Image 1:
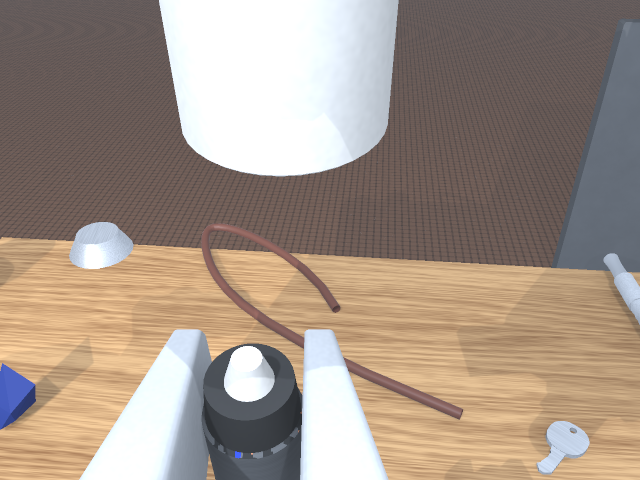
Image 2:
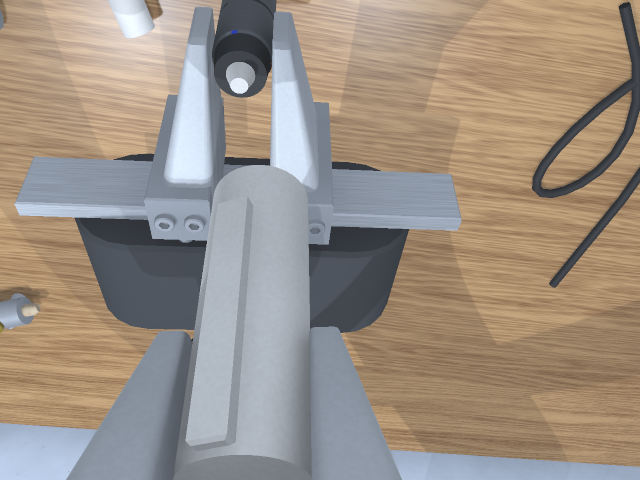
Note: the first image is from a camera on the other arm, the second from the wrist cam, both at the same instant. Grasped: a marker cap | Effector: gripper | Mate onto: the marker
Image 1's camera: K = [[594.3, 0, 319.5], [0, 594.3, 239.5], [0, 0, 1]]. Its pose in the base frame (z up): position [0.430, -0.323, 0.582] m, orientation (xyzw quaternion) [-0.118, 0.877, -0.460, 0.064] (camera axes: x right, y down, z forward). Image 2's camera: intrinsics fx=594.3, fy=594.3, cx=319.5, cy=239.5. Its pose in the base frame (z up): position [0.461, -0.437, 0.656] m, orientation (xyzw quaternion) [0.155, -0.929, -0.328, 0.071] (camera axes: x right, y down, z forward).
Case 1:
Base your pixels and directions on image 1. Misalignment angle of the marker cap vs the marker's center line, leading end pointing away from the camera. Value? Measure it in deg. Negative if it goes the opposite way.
0.0
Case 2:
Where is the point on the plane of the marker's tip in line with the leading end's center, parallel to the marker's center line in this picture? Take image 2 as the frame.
x=267, y=93
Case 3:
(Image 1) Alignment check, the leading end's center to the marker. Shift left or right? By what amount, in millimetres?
6 mm left
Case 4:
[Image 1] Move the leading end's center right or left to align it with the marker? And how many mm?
6 mm left
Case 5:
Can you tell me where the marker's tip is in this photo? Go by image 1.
x=246, y=358
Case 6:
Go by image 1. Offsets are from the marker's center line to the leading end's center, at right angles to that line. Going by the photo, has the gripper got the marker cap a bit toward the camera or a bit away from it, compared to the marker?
A bit toward the camera, 3 mm.
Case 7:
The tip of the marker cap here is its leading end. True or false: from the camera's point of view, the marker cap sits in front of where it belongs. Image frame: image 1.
True
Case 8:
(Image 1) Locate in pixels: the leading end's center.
x=285, y=118
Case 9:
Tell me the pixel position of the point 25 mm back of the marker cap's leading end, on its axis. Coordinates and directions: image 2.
x=254, y=301
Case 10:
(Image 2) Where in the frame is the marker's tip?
x=239, y=85
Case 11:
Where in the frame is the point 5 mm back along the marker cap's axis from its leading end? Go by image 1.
x=283, y=66
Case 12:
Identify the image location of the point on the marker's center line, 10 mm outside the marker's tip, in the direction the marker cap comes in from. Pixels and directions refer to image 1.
x=239, y=309
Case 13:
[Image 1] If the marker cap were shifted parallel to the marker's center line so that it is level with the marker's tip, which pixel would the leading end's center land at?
x=296, y=369
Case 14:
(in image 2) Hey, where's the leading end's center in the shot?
x=261, y=200
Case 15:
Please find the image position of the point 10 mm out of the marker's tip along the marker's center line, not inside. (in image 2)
x=236, y=110
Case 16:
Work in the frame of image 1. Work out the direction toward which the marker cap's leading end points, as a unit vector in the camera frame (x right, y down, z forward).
[0.00, 0.74, 0.67]
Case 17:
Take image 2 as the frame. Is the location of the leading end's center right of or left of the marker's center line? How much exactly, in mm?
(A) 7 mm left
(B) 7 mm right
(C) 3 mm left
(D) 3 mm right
B
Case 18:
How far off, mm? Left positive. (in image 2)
-7 mm
